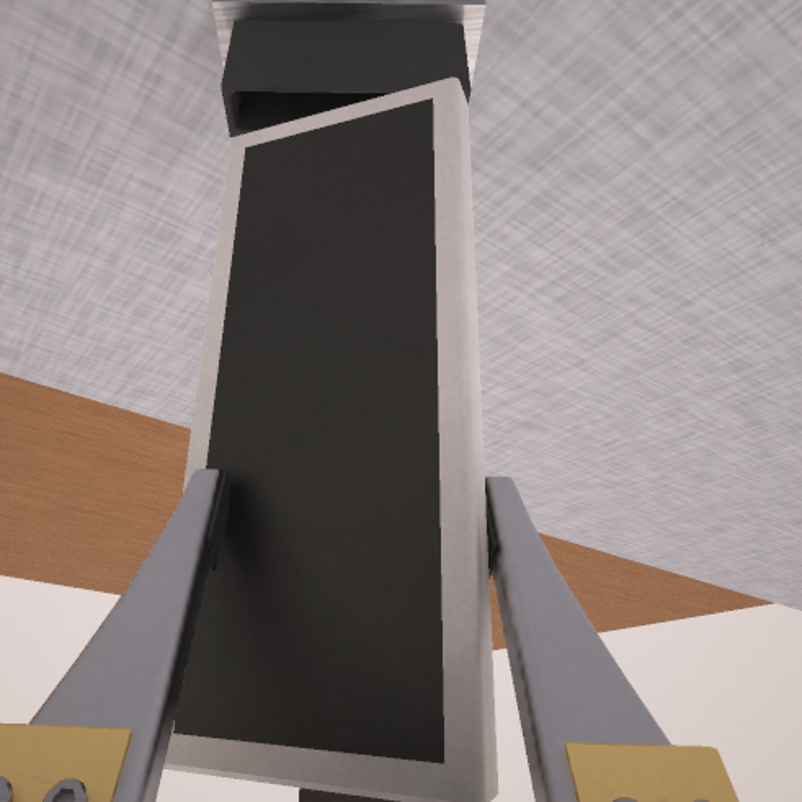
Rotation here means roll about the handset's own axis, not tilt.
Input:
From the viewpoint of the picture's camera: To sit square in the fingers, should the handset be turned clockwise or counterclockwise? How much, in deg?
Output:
22.7° clockwise
